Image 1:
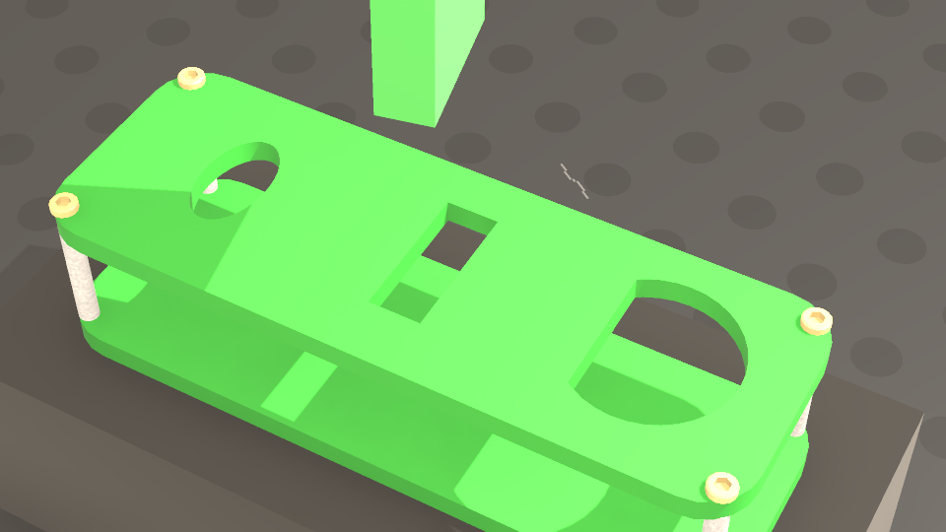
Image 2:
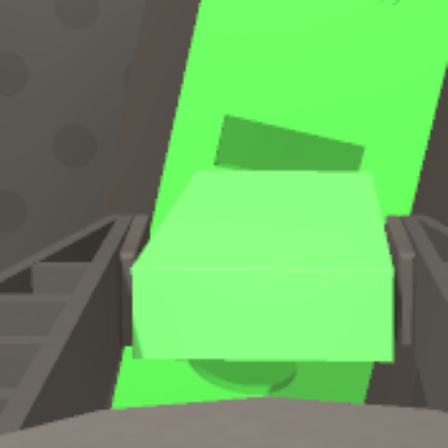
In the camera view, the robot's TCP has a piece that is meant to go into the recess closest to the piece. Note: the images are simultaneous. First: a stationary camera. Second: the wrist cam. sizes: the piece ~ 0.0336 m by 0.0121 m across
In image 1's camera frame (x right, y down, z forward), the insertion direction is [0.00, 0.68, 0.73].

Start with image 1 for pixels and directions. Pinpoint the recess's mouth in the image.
(434, 260)
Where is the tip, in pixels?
(430, 66)
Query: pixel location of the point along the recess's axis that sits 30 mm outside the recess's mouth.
(432, 160)
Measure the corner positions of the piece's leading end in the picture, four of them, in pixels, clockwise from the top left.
(426, 9), (484, 20), (434, 128), (373, 115)
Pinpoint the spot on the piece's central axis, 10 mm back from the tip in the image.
(430, 26)
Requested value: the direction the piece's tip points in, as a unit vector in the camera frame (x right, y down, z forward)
[-0.01, 0.69, 0.72]
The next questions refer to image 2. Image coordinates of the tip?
(283, 201)
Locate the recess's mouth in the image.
(289, 156)
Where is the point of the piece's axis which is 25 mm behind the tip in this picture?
(278, 229)
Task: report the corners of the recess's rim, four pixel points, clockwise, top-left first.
(225, 114), (365, 146), (352, 197), (213, 165)
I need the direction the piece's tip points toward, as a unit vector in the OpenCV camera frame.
[0.04, -0.10, 0.99]
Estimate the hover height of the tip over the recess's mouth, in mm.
55.1
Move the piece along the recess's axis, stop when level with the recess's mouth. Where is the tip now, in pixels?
(289, 155)
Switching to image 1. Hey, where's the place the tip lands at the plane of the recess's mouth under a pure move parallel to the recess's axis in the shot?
(434, 261)
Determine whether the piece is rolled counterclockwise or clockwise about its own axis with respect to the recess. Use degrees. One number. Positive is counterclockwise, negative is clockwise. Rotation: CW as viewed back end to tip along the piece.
12.9
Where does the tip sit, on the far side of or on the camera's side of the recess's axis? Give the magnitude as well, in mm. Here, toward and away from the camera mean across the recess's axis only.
0.0 mm
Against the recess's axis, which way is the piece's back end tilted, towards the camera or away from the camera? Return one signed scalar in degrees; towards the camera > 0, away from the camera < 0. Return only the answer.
-0.6
